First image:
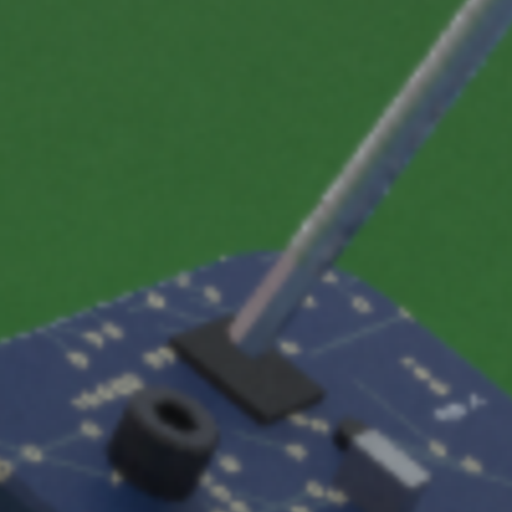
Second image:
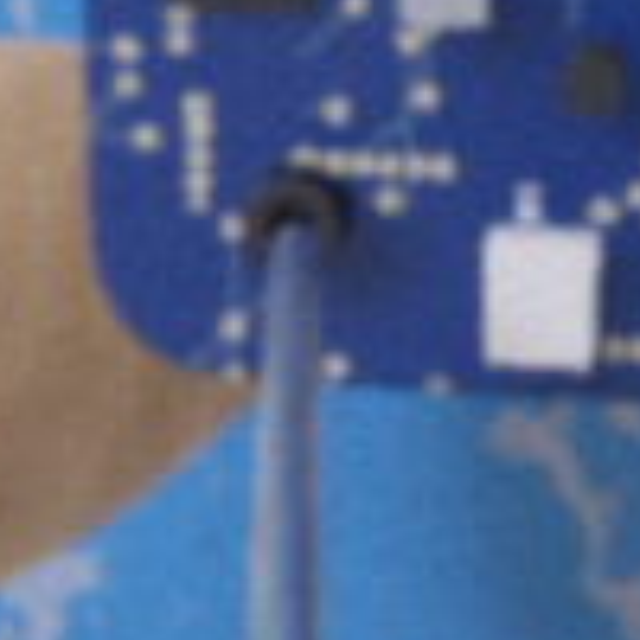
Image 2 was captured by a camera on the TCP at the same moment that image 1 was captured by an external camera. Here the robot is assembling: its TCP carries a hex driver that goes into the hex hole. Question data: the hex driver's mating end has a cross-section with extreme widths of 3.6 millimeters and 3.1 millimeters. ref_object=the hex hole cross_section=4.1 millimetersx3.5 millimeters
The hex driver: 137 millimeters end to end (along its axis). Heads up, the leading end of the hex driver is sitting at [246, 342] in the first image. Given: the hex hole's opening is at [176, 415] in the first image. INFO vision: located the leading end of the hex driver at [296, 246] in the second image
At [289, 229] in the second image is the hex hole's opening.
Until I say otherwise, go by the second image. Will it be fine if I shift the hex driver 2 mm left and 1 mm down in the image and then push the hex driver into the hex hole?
No. Swing the hex driver's tail end 10° left and 3° up in the image, pivoting on its tip. Then make that move, and guide it straight in.
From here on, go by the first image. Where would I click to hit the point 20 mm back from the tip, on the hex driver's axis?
[372, 171]
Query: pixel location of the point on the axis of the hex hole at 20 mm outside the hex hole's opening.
[275, 213]
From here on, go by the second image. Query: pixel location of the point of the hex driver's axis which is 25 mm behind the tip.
[292, 371]
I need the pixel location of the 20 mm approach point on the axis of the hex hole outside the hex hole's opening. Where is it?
[233, 304]
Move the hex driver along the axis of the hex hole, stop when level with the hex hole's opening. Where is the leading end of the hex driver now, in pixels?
[317, 216]
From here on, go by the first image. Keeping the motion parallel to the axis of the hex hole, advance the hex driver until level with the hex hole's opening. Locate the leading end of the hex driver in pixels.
[204, 428]
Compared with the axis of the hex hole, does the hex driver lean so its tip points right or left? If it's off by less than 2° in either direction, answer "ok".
Left
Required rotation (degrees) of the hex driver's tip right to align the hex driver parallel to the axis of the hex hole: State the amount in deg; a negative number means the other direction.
8
